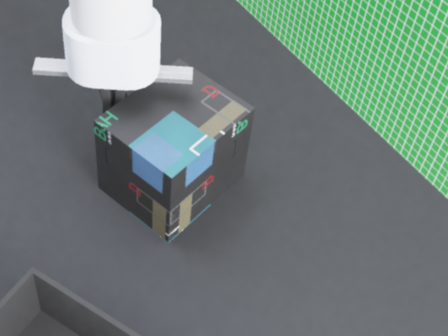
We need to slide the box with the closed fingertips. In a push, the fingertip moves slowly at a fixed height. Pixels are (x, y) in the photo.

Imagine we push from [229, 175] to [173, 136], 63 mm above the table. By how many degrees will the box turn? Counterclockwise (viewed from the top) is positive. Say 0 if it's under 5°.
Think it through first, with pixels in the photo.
In the photo, it goes mostly left.
The center of mass is at [173, 149]. Projected to the push's height, it's at [174, 135].
The push's line passes through the center of mass.
Pushing left, through the center of mass, slides it with almost no turn.
Answer: 0
